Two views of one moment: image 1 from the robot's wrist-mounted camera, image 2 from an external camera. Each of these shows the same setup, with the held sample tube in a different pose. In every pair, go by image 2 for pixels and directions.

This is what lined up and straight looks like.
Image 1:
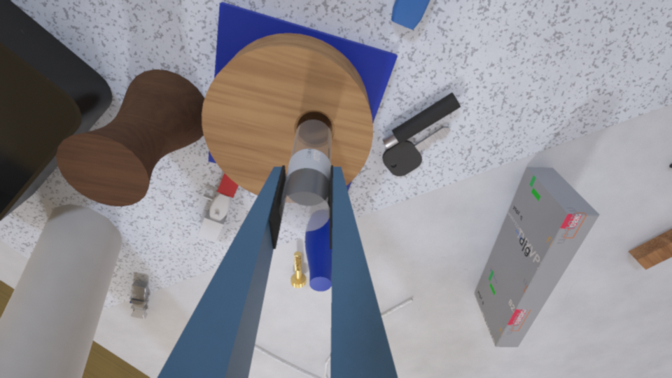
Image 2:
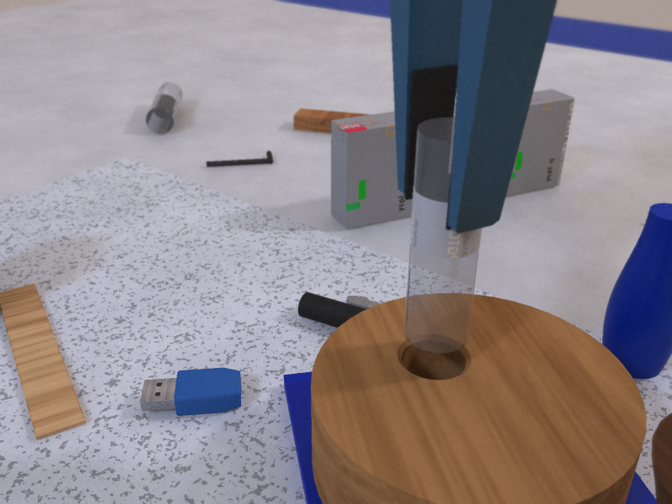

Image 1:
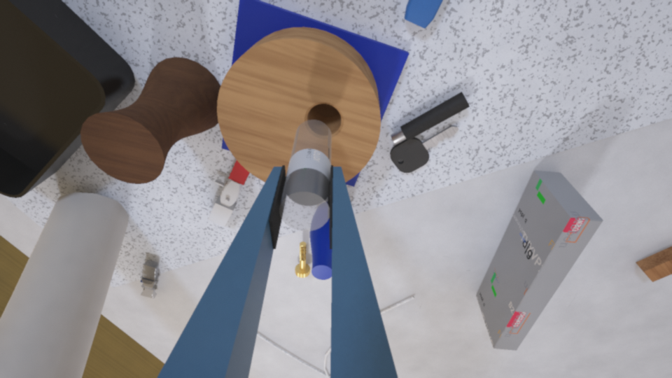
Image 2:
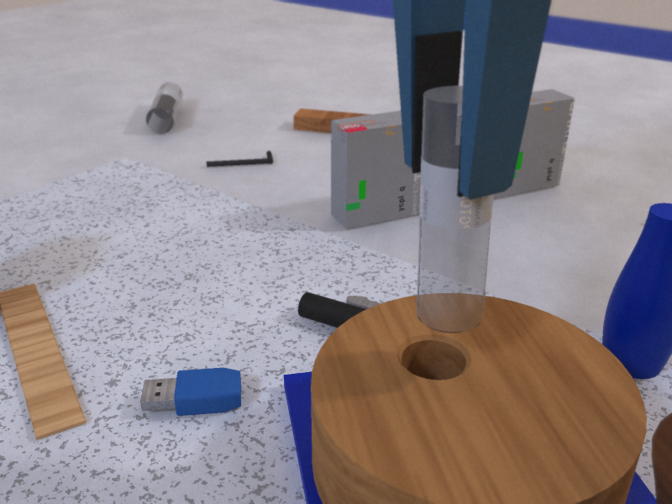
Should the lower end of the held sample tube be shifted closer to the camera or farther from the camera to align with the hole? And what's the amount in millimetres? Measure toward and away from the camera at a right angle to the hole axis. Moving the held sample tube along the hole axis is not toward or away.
2 mm farther

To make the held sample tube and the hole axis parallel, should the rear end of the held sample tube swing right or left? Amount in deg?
2.2° right

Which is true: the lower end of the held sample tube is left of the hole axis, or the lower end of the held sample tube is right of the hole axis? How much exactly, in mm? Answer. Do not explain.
3 mm right

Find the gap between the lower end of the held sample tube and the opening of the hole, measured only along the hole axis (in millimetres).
17

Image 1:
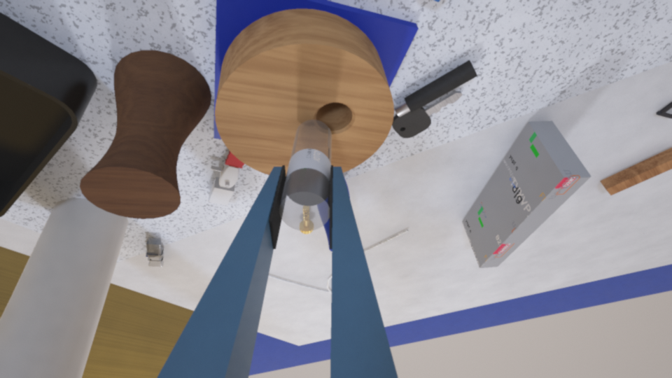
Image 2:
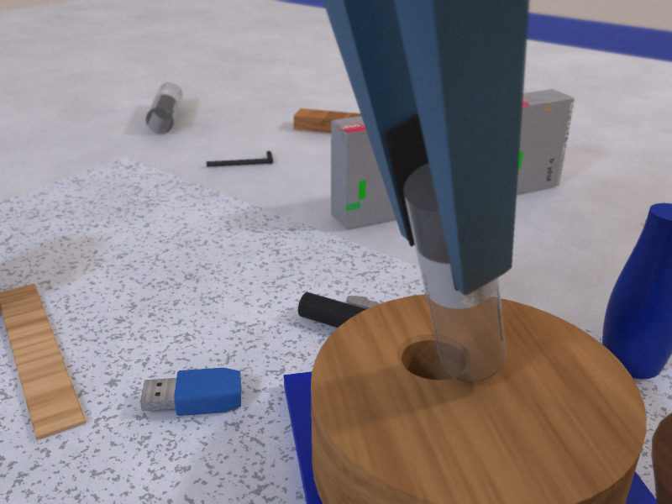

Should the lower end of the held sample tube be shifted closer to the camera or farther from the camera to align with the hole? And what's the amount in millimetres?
6 mm farther

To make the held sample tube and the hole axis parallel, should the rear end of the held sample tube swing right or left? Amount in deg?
10.4° right

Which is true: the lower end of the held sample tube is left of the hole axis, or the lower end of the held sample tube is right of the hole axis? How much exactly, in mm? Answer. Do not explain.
12 mm right

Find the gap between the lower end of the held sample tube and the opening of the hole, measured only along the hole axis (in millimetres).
6

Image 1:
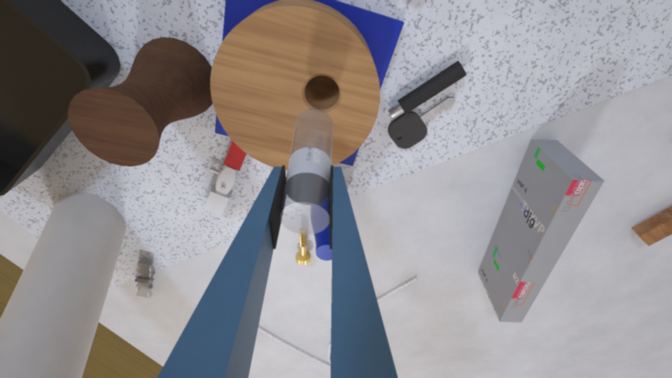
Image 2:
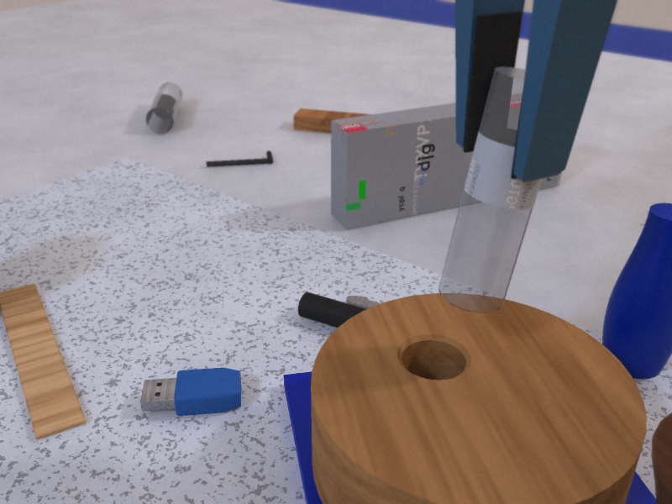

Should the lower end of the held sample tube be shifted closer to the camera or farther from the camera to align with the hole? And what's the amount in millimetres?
3 mm closer

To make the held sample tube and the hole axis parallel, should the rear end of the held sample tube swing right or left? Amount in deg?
8.0° left

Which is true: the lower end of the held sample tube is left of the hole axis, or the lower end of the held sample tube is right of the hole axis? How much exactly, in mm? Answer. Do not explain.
9 mm right

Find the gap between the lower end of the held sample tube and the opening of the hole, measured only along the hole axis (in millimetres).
21
